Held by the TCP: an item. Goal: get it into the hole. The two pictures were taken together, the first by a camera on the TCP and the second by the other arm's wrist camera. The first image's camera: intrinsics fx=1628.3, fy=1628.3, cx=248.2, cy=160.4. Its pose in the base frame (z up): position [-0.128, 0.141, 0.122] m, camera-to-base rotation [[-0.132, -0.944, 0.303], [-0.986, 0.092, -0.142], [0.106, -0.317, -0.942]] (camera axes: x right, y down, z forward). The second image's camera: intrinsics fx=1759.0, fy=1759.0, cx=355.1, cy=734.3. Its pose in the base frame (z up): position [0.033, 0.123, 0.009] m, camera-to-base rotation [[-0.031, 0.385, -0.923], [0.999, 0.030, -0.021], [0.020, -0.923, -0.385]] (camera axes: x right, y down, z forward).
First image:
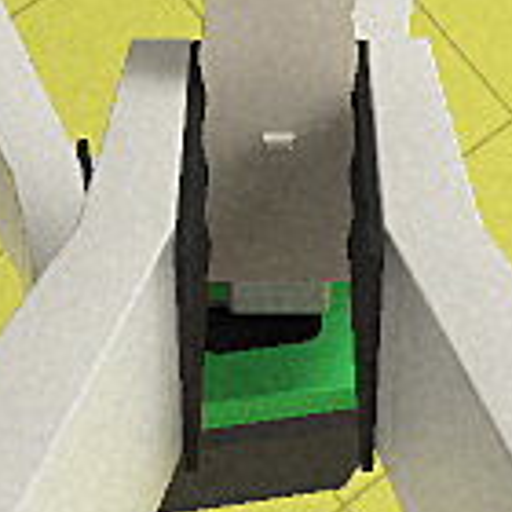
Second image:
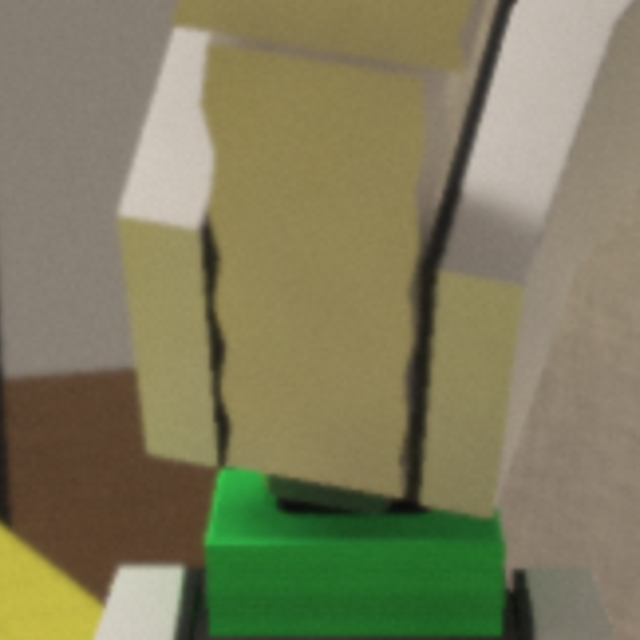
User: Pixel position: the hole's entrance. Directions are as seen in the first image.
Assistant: (257, 320)
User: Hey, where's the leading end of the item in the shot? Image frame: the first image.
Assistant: (278, 303)
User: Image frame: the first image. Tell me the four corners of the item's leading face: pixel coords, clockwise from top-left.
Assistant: (230, 293), (327, 293), (328, 313), (229, 313)
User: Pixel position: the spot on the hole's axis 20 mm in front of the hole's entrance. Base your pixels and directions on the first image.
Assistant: (284, 238)
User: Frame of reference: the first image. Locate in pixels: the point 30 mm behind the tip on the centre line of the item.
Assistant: (278, 25)
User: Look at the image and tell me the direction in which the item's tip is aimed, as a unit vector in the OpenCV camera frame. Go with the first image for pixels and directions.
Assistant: [0.01, 0.81, 0.58]
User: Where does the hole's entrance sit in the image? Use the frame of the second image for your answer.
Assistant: (355, 501)
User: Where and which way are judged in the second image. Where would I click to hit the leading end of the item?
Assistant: (328, 490)
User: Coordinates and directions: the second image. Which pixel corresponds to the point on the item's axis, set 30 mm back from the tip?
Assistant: (330, 171)
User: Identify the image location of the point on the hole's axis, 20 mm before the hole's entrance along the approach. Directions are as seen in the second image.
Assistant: (355, 233)
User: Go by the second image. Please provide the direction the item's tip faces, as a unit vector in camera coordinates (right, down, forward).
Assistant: [-0.02, 0.52, 0.86]
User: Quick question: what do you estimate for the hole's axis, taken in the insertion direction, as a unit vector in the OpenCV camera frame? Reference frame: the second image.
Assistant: [0.00, 0.87, 0.49]
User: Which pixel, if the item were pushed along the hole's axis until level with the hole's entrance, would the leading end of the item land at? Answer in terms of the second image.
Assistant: (328, 507)
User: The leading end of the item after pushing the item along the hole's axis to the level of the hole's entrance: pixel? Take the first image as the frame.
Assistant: (277, 308)
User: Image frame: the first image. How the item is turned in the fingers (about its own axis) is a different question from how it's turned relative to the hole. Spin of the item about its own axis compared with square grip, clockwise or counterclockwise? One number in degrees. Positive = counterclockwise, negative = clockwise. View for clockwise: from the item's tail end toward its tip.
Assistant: 0.0
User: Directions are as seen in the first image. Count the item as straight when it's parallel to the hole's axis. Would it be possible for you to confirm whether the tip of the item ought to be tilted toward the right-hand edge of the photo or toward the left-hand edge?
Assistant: It ought to be tilted toward the left-hand edge.
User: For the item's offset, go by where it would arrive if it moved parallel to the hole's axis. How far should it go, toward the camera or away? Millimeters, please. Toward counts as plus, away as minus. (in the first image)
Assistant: +2 mm
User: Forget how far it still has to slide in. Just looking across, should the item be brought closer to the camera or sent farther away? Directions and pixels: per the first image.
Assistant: closer
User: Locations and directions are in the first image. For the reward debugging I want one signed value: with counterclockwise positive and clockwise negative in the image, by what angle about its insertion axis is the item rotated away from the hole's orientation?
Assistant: -12.4°
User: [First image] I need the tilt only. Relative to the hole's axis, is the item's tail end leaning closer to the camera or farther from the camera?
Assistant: farther
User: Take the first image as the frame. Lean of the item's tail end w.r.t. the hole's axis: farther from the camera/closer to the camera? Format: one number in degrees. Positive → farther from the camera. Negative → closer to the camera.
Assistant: 26.2
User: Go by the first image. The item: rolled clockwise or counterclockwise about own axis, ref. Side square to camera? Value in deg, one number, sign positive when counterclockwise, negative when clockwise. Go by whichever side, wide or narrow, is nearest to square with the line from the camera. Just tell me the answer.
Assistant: 0.0
